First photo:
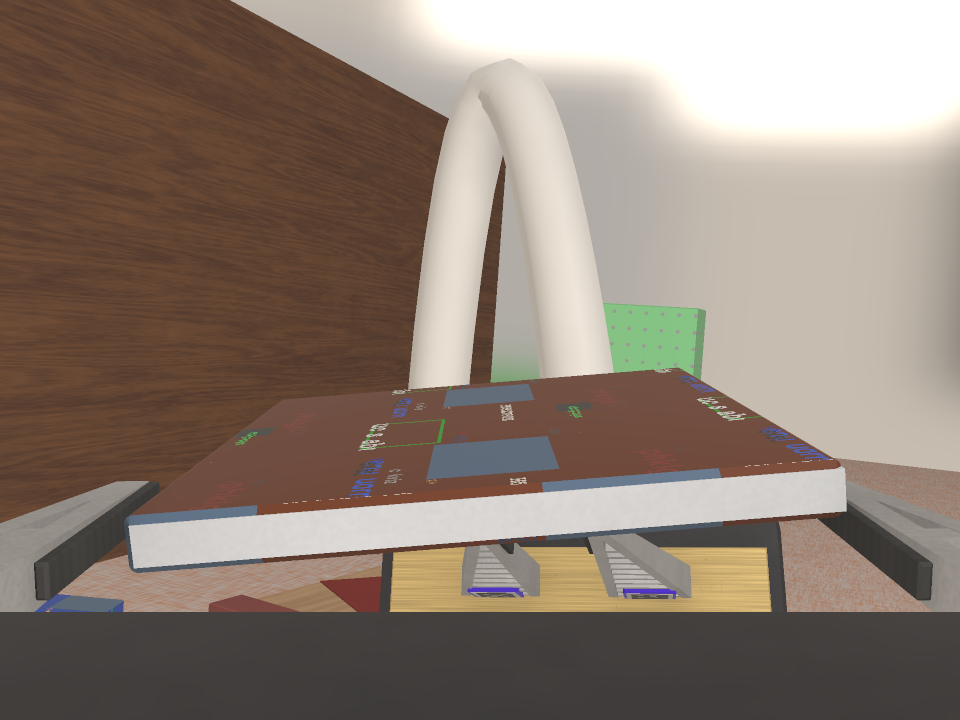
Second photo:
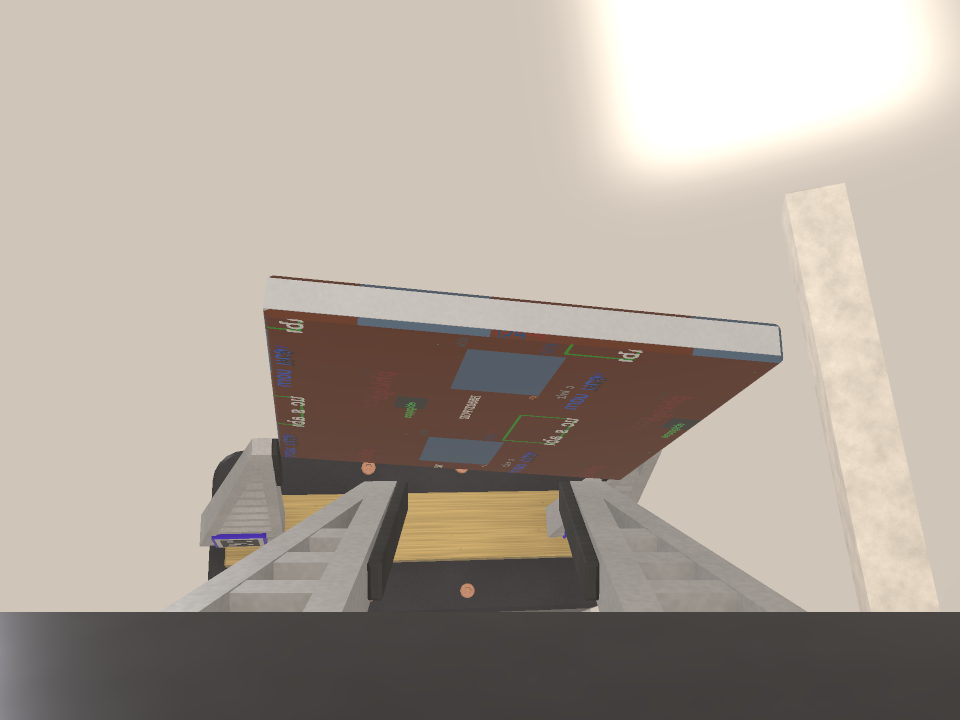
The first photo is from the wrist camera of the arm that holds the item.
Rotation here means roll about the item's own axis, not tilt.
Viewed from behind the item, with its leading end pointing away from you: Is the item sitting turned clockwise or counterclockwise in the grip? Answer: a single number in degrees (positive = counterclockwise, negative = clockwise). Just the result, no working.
5
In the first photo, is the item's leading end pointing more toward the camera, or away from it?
away
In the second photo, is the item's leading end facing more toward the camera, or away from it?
toward
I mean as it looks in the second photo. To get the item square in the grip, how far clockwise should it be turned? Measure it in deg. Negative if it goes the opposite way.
-5
